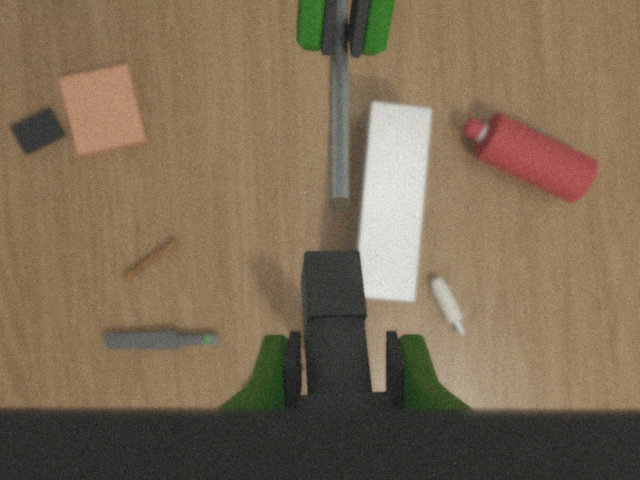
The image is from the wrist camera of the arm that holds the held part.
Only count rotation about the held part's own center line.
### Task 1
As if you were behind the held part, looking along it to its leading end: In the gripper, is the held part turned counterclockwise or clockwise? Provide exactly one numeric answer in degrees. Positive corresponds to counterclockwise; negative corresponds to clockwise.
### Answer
-7
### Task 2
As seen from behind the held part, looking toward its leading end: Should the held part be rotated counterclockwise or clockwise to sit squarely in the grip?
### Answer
counterclockwise
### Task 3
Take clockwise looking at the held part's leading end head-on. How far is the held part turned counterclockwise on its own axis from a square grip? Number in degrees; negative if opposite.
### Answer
7
